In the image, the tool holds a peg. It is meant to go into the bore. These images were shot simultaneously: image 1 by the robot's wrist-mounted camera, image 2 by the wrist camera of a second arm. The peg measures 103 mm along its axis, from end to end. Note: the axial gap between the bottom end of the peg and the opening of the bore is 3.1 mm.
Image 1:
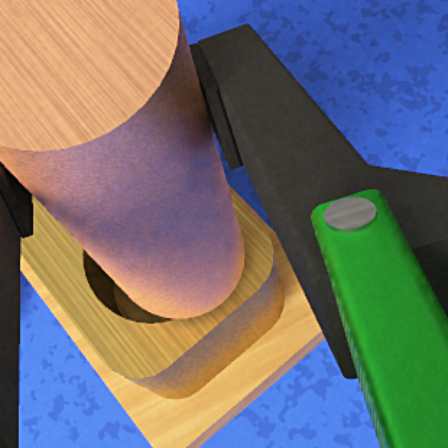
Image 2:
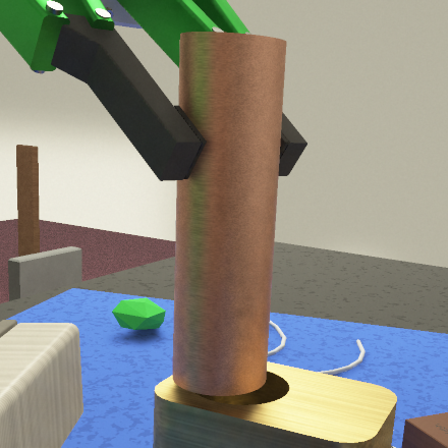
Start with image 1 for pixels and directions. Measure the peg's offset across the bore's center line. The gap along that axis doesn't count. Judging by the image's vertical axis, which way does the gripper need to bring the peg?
Up
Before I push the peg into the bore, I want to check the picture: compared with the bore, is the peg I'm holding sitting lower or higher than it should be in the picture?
lower
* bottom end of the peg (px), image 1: [177, 252]
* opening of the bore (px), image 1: [150, 252]
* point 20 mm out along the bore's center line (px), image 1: [132, 229]
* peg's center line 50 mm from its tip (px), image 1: [136, 180]
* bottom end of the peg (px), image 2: [219, 376]
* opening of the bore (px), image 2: [239, 384]
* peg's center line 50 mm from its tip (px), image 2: [225, 224]
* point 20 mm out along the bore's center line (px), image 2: [243, 326]
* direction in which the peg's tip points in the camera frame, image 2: [-0.06, 0.96, 0.26]
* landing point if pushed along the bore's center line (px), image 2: [219, 385]
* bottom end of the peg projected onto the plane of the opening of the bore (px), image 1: [179, 255]
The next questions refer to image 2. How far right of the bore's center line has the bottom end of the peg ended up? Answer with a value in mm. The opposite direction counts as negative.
-7
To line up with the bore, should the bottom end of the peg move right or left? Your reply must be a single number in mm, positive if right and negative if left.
7
